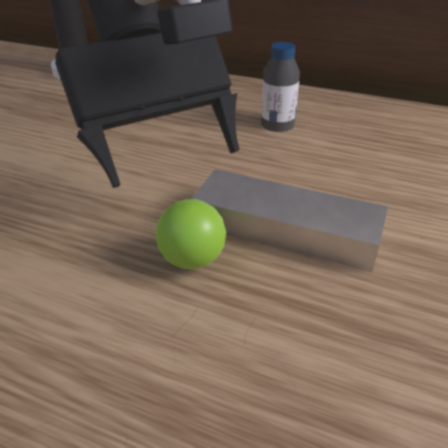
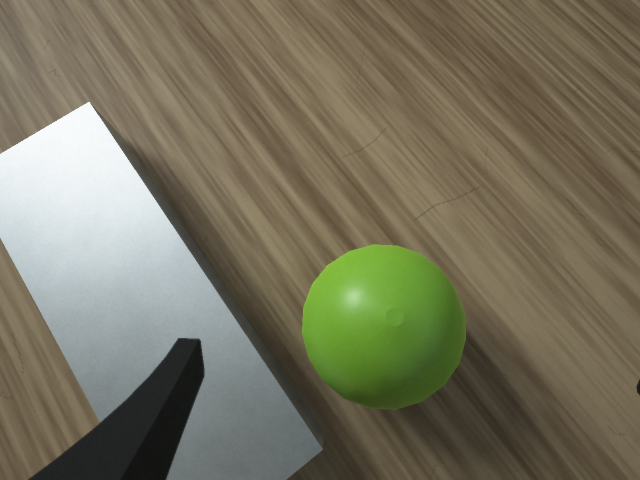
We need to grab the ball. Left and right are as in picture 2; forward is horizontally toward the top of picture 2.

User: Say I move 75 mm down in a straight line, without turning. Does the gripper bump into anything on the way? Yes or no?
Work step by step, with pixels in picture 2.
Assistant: Path of the gripper's tip: (420, 363) to (379, 358)
Height above the table: 94 mm to 19 mm
After 58 mm, a finger hits the solid steel block at (235, 367).
Answer: Yes
